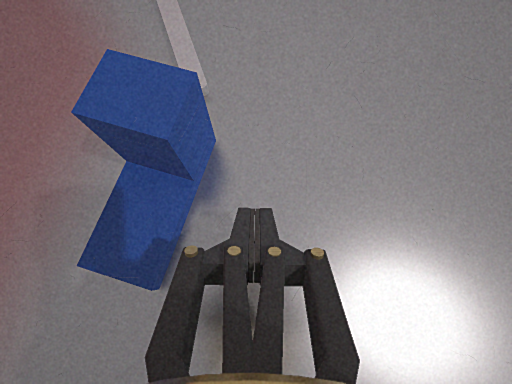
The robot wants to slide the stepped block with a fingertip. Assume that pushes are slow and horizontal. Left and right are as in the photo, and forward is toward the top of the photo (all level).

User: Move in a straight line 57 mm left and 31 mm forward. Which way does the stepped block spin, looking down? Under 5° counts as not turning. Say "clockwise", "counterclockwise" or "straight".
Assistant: straight

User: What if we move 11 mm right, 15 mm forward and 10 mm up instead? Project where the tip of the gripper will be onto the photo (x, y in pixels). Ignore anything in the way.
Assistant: (279, 180)
